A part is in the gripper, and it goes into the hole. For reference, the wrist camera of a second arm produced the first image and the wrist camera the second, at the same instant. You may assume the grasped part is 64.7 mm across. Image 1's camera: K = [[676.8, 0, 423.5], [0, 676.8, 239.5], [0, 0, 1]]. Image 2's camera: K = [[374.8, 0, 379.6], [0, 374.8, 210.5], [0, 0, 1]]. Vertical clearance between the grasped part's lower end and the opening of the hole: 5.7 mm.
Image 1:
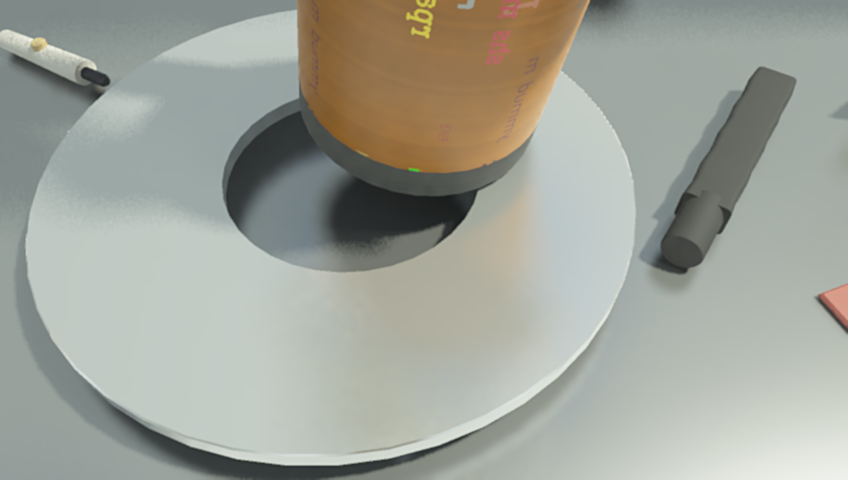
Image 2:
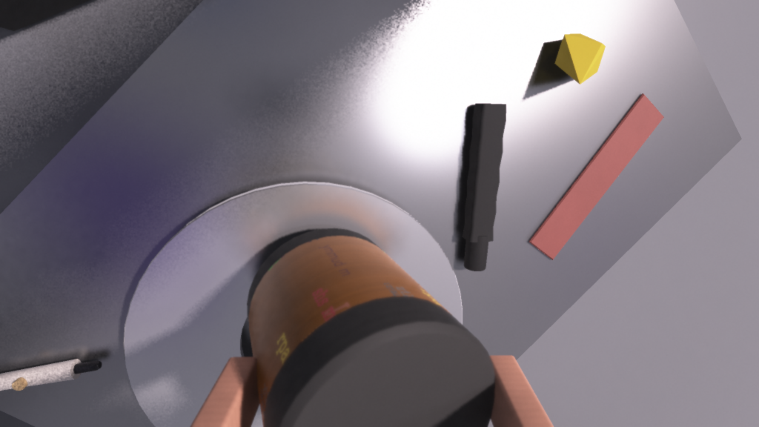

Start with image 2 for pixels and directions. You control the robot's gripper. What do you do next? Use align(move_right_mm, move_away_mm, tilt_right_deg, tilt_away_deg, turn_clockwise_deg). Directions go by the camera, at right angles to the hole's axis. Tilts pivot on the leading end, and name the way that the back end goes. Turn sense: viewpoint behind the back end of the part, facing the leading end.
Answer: align(-6.2, 25.4, -10, -3, 0)
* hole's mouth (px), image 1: (352, 169)
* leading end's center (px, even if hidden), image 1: (418, 104)
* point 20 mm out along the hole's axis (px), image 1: (346, 110)
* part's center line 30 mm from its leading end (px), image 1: (434, 17)
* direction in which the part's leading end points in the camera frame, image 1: [-0.14, 0.52, 0.84]
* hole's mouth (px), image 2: (316, 341)
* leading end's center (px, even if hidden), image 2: (324, 296)
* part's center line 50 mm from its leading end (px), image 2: (363, 369)
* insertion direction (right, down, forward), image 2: [-0.22, -0.26, 0.94]
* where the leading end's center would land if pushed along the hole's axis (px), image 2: (323, 290)
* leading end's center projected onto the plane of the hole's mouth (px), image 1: (418, 120)
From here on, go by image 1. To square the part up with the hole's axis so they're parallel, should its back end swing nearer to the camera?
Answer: no
